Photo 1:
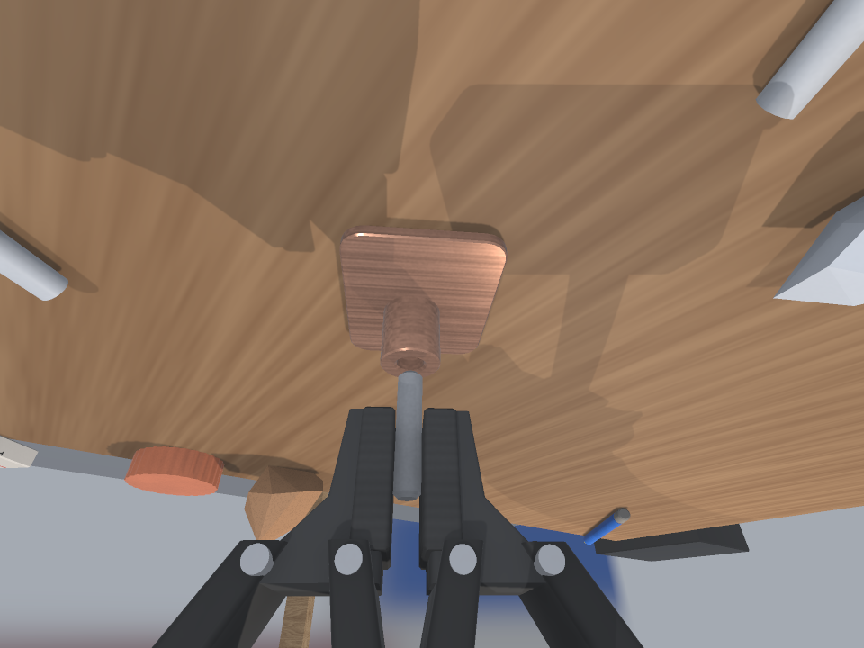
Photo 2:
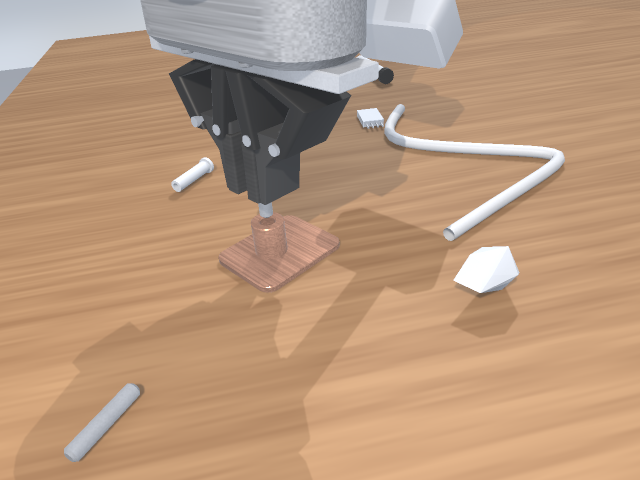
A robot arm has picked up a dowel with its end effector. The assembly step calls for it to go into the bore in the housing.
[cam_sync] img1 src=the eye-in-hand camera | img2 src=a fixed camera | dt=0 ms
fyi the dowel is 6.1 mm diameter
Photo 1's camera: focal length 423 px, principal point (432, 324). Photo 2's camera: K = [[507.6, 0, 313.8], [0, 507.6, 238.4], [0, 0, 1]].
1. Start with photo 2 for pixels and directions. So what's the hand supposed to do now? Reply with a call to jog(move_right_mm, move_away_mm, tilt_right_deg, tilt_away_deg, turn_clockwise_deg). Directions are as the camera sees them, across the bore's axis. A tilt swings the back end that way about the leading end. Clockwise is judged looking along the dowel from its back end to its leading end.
jog(-0.1, 0.0, 0, 0, 0)
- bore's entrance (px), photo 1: (410, 365)
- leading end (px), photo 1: (410, 374)
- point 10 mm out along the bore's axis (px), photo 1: (409, 401)
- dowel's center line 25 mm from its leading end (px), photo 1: (407, 475)
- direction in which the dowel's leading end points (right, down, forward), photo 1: [0.00, -0.82, 0.58]
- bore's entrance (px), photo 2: (267, 220)
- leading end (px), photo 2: (266, 215)
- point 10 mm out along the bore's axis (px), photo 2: (264, 201)
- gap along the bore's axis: 0.26 cm
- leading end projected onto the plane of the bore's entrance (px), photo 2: (267, 220)
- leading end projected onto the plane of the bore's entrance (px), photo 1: (410, 365)
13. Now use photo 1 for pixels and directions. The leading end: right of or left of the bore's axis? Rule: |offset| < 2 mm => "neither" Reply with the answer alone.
neither
